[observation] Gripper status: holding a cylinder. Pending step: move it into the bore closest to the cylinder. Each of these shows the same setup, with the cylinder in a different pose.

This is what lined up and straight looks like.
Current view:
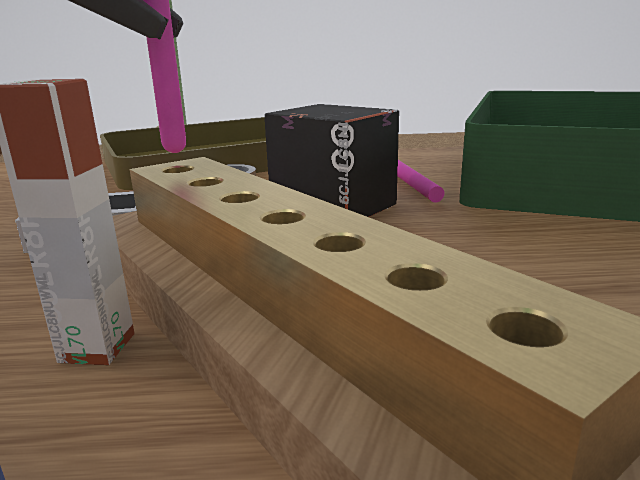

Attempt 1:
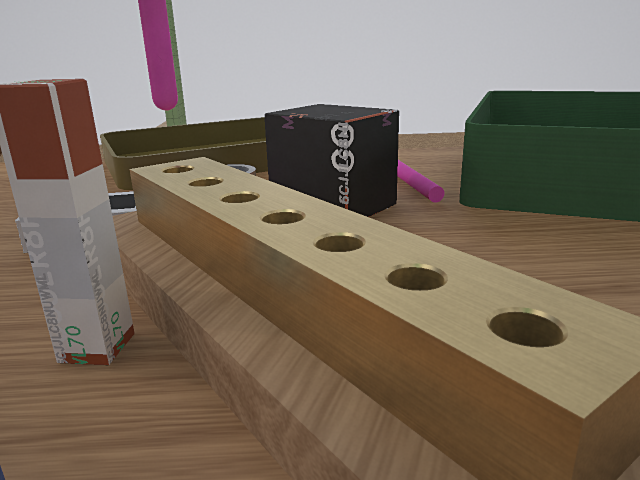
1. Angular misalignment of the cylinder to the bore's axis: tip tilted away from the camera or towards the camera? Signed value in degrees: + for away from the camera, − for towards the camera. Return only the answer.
0
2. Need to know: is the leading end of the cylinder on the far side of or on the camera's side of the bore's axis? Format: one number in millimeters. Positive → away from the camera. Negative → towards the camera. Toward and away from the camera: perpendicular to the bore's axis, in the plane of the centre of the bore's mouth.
0.5
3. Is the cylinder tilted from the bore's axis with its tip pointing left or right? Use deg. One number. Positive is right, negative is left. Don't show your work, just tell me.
0
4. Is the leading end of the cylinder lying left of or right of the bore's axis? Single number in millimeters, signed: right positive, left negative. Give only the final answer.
-1.1
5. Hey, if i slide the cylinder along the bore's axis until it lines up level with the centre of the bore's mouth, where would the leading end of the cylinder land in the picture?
(174, 169)
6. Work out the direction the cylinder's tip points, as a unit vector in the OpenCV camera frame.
[0.03, 0.93, 0.37]

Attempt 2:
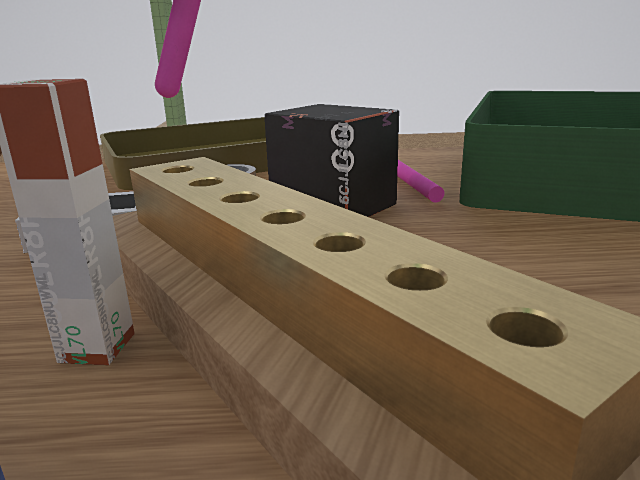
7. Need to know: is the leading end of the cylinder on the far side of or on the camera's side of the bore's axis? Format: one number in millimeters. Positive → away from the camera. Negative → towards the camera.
5.2
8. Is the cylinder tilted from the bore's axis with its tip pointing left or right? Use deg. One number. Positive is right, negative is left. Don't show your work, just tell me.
-20
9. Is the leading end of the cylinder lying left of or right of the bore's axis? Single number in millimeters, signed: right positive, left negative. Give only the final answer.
-1.2
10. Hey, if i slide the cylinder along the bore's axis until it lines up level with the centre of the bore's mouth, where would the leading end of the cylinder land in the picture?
(174, 166)
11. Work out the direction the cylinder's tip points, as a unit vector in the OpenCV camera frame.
[-0.31, 0.91, 0.27]

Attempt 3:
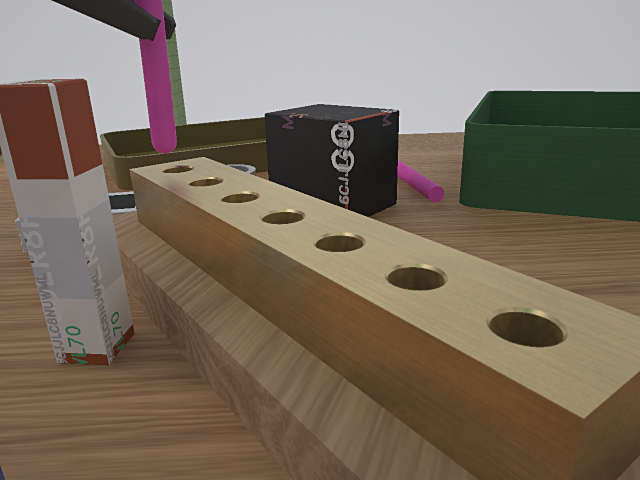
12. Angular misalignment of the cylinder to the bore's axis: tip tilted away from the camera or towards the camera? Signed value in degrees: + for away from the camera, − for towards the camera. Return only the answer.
1
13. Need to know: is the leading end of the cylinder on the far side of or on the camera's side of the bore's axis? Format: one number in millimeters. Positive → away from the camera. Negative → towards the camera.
1.8
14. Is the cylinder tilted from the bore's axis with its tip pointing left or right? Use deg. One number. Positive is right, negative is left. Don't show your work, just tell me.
-1
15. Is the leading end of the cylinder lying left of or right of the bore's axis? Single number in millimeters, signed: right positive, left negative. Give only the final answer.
-3.7
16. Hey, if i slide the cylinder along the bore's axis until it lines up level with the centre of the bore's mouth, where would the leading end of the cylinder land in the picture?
(167, 169)
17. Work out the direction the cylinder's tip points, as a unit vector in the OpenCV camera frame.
[0.00, 0.92, 0.39]
